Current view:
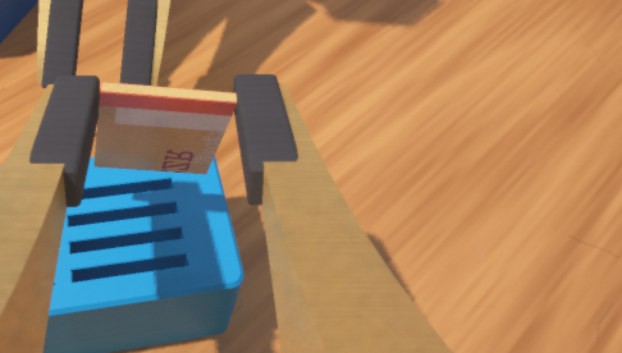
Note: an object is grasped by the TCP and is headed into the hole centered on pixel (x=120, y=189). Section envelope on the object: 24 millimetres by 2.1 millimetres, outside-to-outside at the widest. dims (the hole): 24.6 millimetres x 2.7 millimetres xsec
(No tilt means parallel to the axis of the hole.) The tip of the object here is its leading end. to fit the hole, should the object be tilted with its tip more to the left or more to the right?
right
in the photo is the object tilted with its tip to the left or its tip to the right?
left
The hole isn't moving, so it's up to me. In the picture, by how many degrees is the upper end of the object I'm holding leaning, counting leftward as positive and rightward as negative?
-4°
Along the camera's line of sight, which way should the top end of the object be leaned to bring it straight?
Away from the camera
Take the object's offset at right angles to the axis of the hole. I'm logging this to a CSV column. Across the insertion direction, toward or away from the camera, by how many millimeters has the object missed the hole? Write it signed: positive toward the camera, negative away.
3
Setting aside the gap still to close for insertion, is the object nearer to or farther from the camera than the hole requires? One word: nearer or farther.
nearer
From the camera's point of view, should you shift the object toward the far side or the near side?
The far side
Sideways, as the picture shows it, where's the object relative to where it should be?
Too far right
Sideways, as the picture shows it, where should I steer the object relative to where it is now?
Further left
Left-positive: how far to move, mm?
7 mm
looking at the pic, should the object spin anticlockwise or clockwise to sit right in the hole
anticlockwise
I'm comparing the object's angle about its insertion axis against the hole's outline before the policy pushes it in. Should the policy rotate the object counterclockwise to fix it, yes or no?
Yes.
